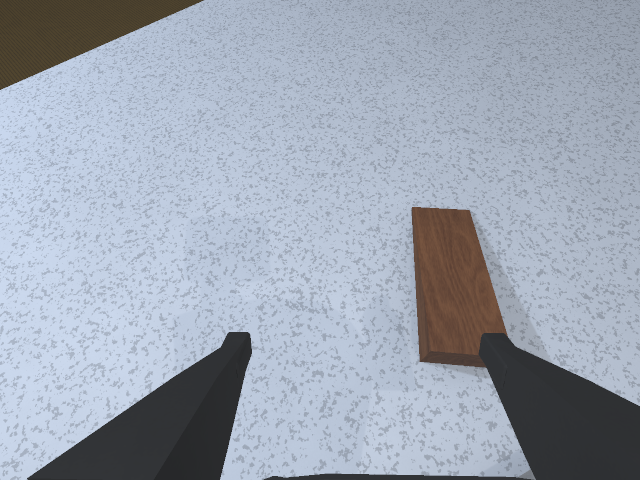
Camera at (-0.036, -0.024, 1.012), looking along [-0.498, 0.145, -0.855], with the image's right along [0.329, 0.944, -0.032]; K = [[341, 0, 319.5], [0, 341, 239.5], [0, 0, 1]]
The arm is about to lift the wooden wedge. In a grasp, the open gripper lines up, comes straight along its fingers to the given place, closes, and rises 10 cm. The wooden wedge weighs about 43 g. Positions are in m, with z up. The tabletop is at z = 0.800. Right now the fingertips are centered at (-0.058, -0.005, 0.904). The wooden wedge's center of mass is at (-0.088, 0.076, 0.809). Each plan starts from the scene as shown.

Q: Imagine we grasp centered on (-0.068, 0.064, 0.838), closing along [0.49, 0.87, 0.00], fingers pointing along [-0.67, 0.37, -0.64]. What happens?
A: The fingers miss it, and close on air.

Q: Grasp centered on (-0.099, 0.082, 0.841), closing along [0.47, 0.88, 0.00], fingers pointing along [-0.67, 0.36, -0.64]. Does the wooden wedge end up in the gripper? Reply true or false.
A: false

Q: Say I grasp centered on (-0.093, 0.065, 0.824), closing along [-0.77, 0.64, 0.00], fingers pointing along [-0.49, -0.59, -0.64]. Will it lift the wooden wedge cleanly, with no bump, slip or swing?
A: No.

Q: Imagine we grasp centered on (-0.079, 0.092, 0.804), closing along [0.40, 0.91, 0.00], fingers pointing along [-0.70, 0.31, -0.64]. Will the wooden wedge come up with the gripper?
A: No.
